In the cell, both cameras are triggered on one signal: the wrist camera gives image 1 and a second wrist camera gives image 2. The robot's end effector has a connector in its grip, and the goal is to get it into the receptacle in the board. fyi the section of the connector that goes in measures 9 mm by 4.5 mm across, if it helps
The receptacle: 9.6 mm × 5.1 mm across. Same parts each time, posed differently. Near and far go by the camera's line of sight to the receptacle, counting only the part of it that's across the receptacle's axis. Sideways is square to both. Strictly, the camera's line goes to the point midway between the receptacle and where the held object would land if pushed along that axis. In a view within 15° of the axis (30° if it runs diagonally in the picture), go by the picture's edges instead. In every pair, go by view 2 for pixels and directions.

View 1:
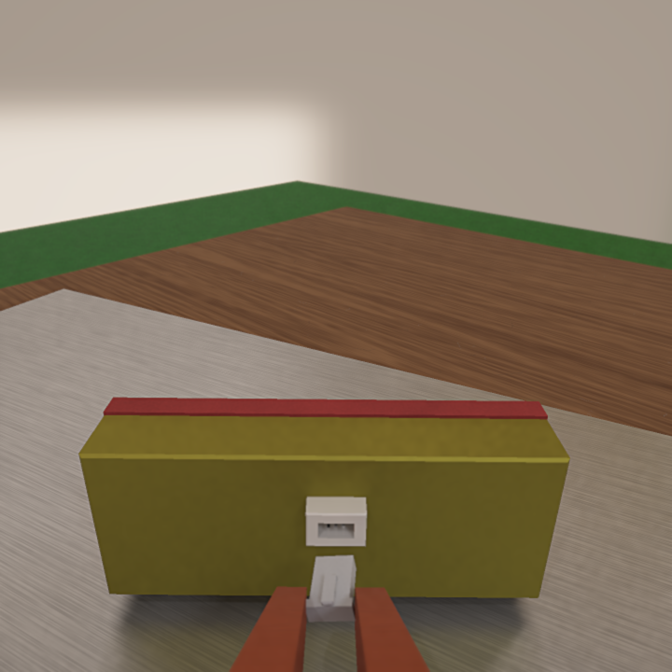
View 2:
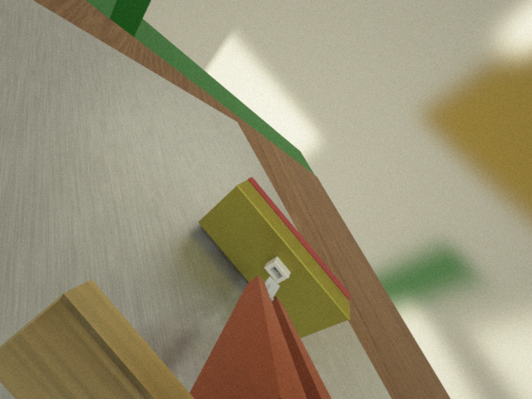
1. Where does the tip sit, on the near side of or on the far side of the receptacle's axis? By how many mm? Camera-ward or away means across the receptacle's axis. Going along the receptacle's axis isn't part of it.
1.7 mm to the near side

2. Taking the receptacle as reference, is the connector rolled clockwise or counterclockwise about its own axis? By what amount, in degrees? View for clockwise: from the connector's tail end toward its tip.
10° counterclockwise

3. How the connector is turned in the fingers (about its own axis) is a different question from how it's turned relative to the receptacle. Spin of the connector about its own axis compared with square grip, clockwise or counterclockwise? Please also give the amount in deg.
10° counterclockwise
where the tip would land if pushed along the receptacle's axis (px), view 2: (278, 271)
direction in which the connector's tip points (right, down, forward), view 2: [0.42, -0.24, 0.87]

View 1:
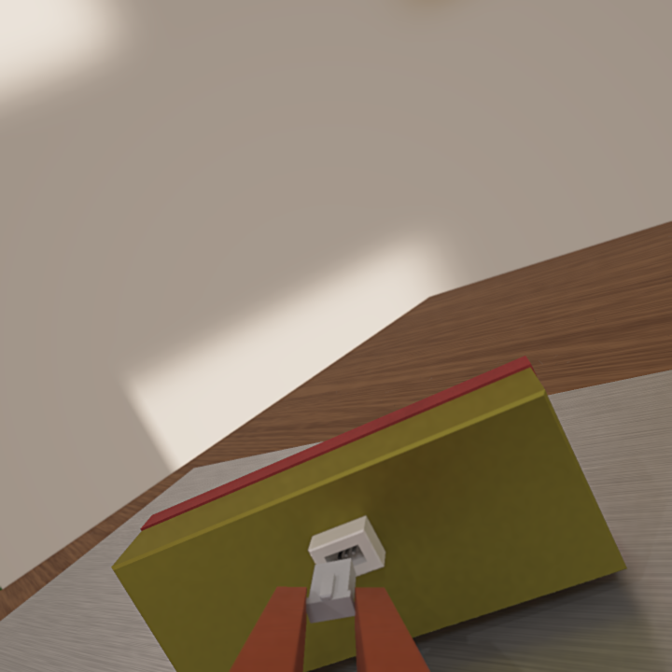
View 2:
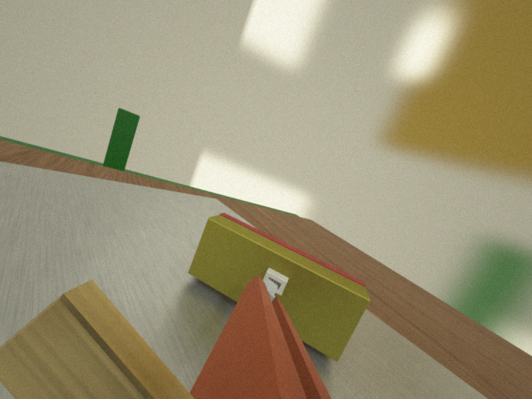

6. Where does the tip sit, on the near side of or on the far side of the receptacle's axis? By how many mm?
0.7 mm to the near side

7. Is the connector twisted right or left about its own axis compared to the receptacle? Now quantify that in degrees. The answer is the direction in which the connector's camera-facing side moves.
12° right

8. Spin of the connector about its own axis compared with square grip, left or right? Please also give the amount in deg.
16° left

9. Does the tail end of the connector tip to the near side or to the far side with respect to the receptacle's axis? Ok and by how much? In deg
3° to the far side
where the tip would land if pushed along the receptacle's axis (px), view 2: (271, 281)
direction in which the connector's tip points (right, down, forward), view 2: [0.25, -0.11, 0.96]

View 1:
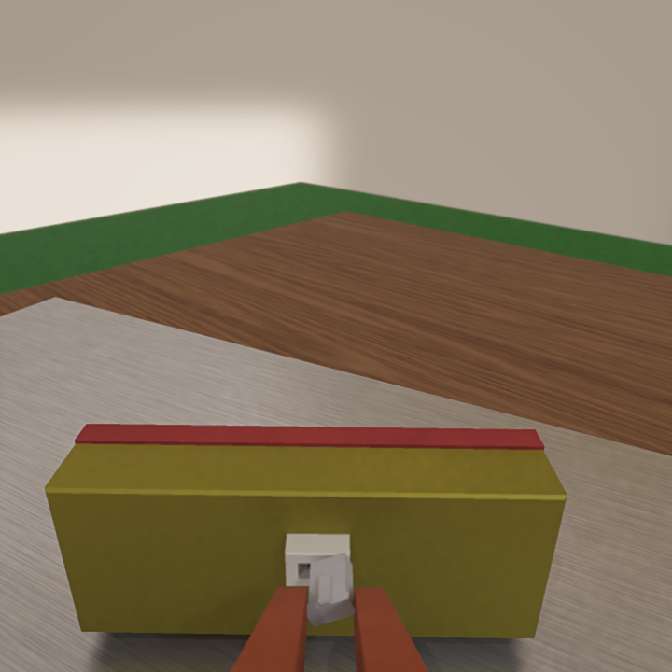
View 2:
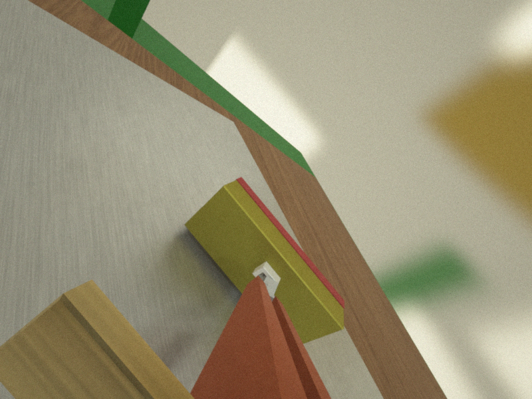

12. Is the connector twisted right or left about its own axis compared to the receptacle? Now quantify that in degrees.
24° left

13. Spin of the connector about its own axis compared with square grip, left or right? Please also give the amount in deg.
24° left

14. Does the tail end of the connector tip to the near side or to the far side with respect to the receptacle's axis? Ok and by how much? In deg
0°
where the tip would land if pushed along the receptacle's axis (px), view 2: (271, 280)
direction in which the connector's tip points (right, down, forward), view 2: [0.31, -0.28, 0.91]
